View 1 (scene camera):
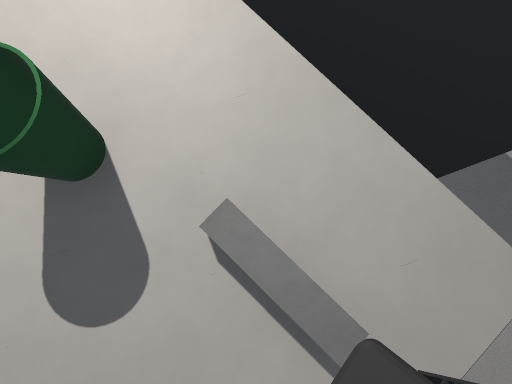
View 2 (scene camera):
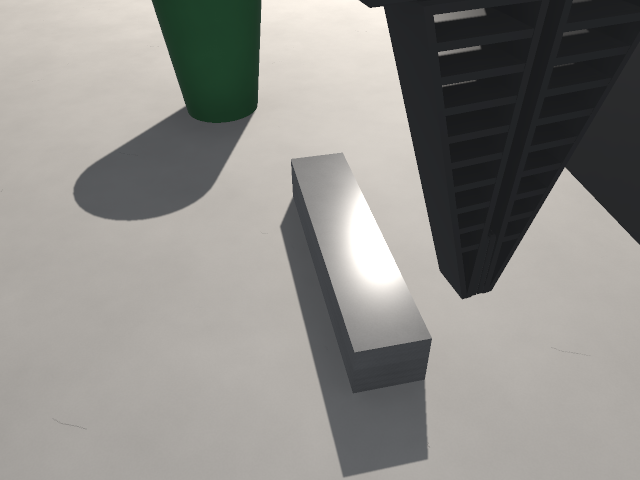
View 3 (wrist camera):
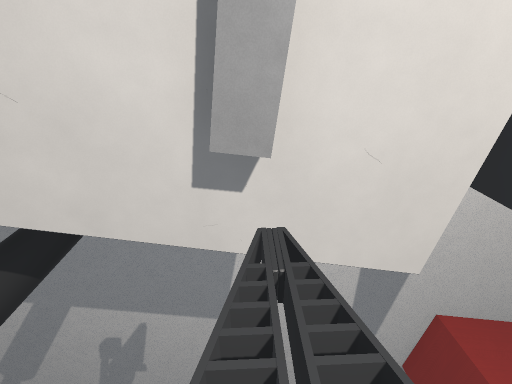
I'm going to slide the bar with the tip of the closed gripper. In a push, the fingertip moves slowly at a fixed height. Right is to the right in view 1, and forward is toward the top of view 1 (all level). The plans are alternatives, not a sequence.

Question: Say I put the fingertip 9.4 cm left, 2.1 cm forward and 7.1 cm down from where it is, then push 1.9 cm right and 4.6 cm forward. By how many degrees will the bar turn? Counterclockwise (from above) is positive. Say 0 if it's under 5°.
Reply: 8

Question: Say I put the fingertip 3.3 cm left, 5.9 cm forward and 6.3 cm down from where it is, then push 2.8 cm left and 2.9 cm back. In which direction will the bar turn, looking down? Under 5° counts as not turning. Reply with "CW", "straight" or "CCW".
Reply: CW

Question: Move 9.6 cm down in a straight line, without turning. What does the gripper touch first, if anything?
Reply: The table

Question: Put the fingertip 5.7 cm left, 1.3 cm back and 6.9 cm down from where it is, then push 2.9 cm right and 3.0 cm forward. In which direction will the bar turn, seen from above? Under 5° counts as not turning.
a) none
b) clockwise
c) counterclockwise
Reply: c

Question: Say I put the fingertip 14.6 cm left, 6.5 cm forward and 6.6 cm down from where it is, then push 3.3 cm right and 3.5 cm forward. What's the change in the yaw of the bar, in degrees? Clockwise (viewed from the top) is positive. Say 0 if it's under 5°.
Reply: 23

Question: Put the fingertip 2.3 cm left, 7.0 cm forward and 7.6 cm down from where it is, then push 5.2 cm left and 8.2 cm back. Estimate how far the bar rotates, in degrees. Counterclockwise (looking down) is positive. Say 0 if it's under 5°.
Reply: -43

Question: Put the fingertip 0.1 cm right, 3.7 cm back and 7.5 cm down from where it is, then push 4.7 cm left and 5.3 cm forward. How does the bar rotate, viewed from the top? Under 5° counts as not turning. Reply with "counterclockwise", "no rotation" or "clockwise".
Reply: no rotation

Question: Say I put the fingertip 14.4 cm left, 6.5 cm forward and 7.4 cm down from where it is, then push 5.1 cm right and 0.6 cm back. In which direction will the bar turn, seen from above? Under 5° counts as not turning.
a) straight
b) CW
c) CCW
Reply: b
